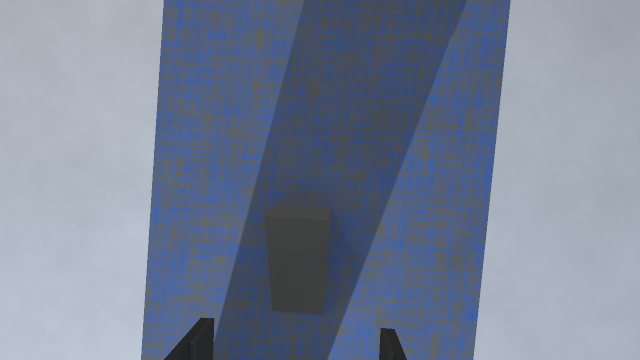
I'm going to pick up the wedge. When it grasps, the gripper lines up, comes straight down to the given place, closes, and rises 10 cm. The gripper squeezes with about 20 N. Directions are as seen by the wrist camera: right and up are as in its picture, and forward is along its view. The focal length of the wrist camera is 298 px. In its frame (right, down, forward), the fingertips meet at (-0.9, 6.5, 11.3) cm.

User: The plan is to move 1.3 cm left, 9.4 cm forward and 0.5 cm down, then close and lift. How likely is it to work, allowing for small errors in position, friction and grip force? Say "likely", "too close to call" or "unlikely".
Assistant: likely

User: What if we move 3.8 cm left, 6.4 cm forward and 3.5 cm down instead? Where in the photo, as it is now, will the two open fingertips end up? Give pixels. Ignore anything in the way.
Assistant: (188, 343) and (293, 350)

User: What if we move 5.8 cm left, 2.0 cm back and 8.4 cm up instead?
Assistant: (9, 113) and (205, 120)

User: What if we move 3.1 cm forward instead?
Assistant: (236, 309) and (366, 317)
